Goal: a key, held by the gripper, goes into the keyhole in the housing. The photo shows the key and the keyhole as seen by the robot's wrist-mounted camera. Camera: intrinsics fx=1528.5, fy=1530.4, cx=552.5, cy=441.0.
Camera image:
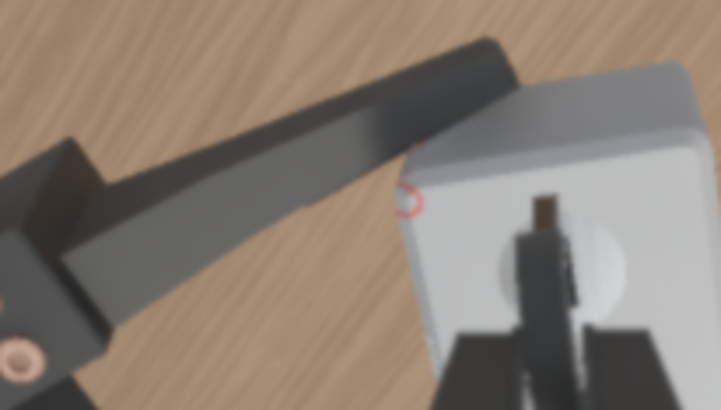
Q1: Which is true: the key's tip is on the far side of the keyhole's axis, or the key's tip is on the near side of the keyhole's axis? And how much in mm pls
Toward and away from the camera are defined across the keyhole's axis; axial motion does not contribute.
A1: 8.7 mm to the near side
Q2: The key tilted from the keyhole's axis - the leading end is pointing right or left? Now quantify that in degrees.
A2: 1 degree left
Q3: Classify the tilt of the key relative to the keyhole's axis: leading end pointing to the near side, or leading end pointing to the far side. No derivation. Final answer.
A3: Far side
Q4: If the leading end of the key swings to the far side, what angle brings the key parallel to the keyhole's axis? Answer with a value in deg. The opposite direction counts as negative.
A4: -4
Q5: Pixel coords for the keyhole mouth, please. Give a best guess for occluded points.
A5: (561, 273)
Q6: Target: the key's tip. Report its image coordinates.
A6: (549, 225)
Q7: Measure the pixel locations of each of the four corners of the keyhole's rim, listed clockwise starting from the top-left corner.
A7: (542, 239), (568, 235), (580, 306), (554, 310)
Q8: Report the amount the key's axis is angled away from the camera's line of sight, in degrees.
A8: 16
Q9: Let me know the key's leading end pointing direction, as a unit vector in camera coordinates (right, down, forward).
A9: [-0.01, -0.41, 0.91]
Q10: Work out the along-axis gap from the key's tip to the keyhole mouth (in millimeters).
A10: 8.3
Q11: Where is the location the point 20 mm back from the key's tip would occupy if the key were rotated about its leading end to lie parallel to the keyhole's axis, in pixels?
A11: (548, 299)
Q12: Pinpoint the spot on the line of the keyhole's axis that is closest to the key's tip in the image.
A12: (561, 302)
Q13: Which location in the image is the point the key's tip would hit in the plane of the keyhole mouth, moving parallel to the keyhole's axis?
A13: (550, 199)
